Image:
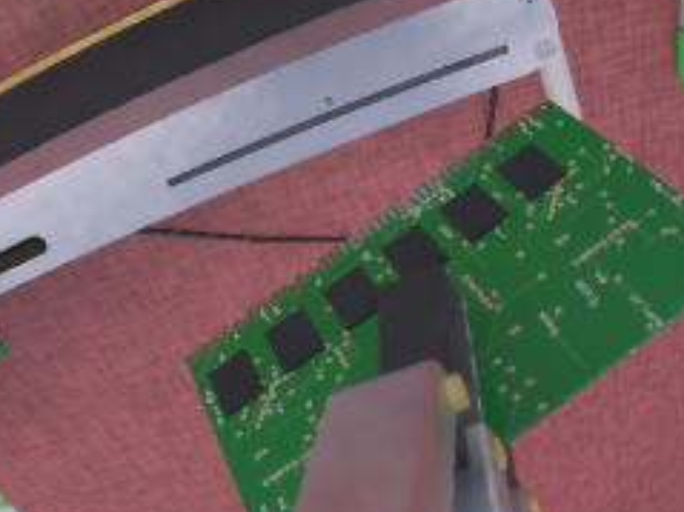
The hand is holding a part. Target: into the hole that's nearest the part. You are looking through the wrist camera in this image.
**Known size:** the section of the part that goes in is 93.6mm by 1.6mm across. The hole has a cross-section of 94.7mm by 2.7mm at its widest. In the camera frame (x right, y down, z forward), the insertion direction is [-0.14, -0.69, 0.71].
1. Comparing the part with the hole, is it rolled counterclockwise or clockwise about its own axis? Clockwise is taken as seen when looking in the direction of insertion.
Counterclockwise
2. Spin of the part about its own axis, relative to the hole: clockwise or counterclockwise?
Counterclockwise
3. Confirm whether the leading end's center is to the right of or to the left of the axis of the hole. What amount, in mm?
0 mm
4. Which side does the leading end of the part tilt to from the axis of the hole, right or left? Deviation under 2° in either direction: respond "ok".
Left
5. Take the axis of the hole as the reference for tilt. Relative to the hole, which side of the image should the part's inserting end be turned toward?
Right
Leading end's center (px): (368, 225)
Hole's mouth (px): (334, 113)
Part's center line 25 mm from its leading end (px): (423, 294)
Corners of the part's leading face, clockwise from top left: (193, 349), (538, 103), (540, 108), (197, 353)
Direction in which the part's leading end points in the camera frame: [-0.37, -0.60, 0.71]
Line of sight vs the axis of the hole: 29°
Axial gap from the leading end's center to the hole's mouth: 50 mm
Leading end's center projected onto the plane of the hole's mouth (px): (335, 113)
